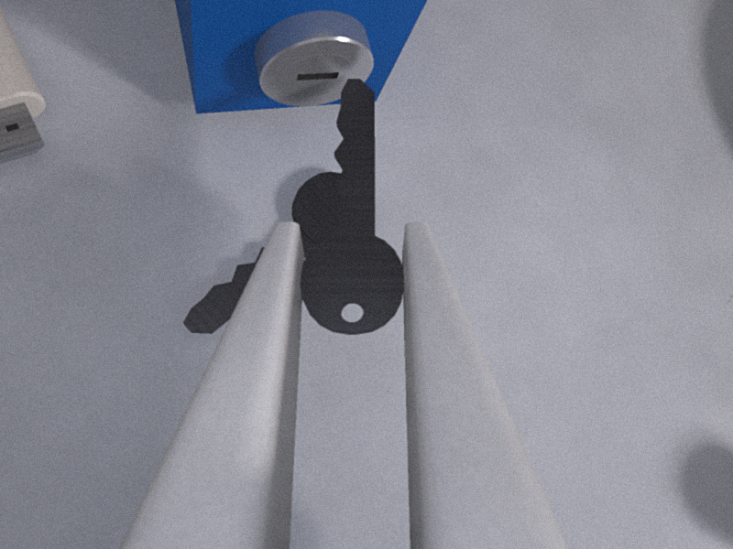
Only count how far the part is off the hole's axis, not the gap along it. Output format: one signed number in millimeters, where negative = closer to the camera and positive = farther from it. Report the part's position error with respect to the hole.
2.0
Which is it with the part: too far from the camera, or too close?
Too far from the camera, 2.0 mm.
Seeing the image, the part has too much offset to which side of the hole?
The right
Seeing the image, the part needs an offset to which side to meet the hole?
The left
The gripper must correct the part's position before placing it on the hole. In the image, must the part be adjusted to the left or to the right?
To the left
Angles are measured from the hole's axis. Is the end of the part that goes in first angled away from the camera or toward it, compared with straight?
away
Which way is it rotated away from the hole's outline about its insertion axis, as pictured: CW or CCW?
CCW
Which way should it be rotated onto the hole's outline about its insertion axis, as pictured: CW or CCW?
CW
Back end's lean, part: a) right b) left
b
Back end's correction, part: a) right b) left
a
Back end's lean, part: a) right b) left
b
